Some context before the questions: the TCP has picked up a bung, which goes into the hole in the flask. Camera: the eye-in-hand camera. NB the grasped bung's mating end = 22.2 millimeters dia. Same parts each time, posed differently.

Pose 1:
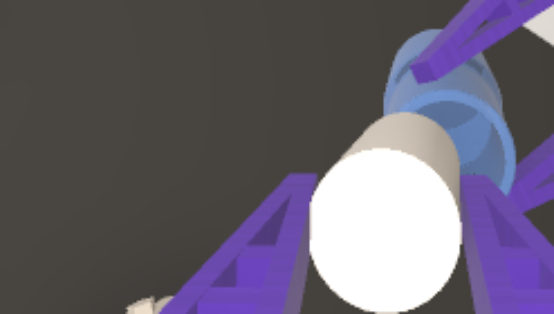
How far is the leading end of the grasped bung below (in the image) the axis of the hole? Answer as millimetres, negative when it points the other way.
0.3

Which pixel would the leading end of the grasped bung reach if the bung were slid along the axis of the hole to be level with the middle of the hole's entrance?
(406, 160)

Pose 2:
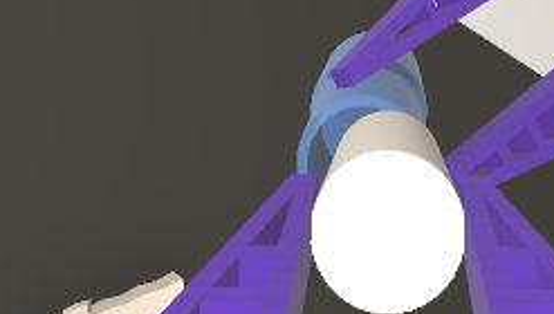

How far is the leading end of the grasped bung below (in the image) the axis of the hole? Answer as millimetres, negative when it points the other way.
-2.1

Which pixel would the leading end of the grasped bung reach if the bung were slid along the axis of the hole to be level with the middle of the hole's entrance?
(388, 152)

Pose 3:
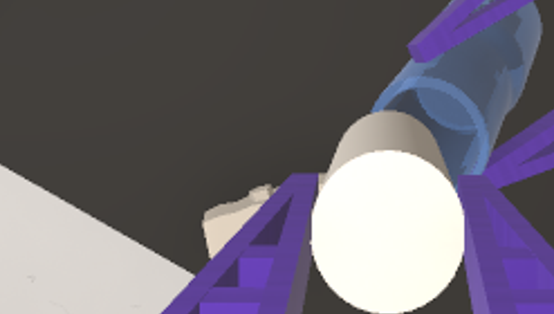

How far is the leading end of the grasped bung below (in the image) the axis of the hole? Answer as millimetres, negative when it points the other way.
-2.5

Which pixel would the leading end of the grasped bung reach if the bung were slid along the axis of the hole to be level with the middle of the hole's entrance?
(414, 126)

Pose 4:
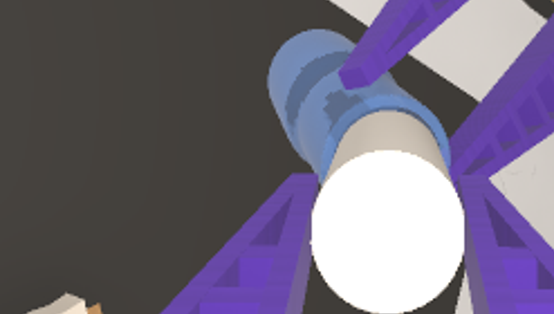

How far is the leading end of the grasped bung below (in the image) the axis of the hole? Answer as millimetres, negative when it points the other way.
-1.9

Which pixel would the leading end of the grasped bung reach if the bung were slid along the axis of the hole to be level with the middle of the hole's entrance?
(379, 155)

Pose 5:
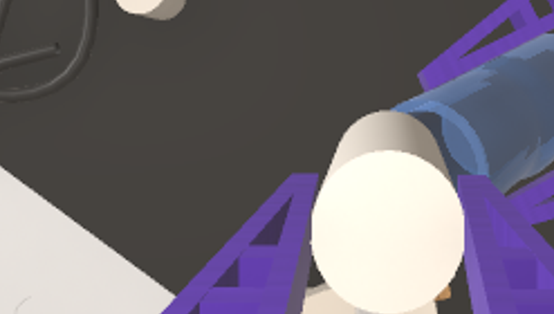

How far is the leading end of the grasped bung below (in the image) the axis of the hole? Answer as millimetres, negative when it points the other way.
-3.2

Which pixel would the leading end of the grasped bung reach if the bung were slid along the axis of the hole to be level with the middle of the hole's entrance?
(414, 150)

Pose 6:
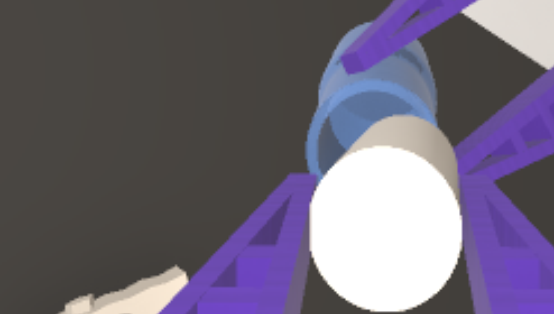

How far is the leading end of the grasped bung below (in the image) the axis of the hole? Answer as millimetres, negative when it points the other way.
2.6

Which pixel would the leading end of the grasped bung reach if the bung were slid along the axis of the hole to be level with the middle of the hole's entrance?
(403, 163)

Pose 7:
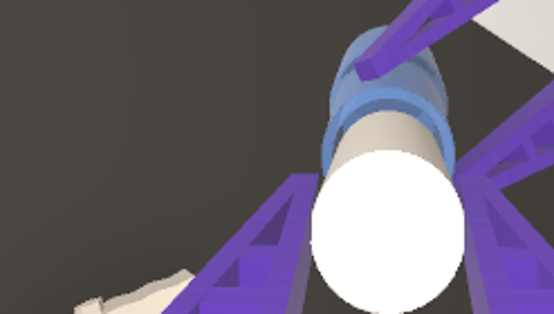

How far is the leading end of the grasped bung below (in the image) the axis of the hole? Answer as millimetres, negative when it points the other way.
0.0

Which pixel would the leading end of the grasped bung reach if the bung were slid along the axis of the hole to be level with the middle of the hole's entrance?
(388, 156)

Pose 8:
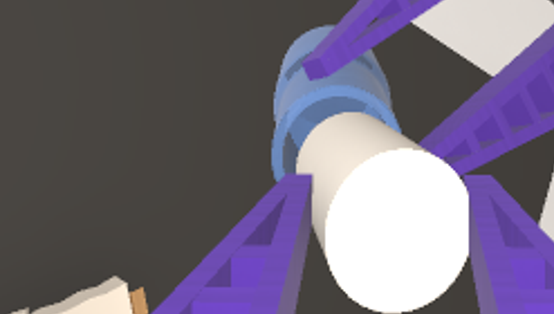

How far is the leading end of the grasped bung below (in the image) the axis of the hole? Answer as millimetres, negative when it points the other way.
0.1

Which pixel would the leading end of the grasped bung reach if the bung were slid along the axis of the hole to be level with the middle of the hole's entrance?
(347, 154)
